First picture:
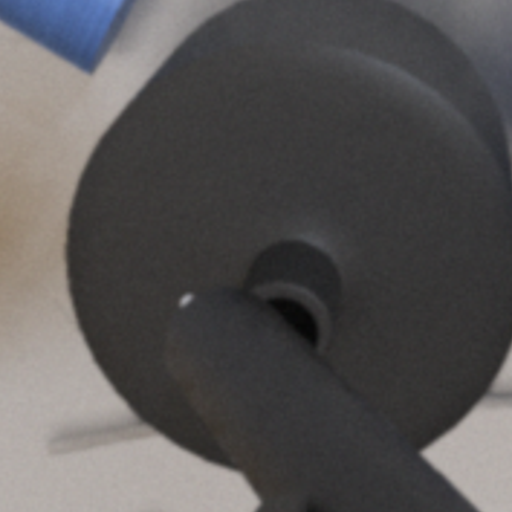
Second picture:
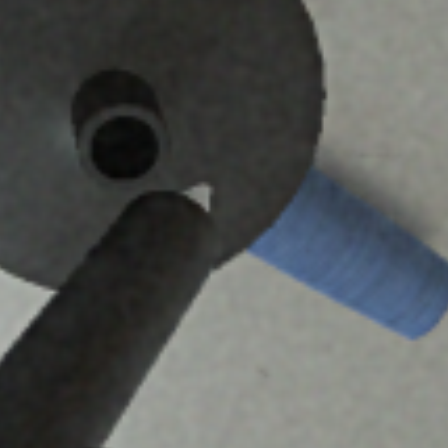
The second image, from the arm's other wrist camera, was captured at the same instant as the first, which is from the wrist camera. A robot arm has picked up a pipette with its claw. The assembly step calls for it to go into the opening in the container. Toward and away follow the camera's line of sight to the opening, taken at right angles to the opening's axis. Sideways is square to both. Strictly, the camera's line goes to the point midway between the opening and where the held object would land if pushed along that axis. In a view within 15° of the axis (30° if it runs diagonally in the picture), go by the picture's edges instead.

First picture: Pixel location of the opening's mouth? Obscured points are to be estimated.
(281, 332)
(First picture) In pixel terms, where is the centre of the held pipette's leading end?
(188, 302)
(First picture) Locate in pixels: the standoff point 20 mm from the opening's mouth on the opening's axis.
(264, 396)
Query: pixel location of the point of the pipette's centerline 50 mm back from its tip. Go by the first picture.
(308, 444)
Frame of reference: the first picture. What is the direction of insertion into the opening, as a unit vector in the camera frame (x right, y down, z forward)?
[-0.01, -0.41, 0.91]
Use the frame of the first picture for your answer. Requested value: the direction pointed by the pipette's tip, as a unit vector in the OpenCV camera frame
[-0.37, -0.34, 0.87]
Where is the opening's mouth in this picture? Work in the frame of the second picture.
(124, 148)
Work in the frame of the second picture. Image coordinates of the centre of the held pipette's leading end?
(203, 189)
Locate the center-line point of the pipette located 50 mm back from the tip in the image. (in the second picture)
(85, 354)
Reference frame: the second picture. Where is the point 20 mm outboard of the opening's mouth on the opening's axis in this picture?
(136, 198)
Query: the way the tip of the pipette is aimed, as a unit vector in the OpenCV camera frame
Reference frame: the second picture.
[0.37, -0.32, 0.88]
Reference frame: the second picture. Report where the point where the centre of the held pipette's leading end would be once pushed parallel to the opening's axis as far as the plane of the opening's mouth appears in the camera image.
(201, 184)
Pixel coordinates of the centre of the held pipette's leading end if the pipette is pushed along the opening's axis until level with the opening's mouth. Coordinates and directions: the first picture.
(191, 296)
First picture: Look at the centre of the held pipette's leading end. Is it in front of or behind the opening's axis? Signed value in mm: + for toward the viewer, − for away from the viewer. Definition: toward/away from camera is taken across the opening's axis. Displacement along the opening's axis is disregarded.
0.5
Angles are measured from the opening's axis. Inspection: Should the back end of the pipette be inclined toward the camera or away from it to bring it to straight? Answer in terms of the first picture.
The back end should be inclined 11° away from the camera.
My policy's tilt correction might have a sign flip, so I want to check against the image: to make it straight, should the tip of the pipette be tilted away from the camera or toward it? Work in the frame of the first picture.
The tip should be tilted toward the camera.
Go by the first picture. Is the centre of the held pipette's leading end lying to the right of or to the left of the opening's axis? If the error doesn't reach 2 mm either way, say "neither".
Left
